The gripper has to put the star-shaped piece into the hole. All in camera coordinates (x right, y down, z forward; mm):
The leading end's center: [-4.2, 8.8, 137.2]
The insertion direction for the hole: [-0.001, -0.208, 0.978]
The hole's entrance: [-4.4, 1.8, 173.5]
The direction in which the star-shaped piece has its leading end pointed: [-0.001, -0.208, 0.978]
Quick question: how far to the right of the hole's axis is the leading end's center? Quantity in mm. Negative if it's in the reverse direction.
0.2
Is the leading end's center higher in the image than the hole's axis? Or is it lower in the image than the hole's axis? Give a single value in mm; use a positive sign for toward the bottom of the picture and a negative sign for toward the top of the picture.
-0.7
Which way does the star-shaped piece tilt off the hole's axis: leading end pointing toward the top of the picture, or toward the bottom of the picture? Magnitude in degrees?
0.0°
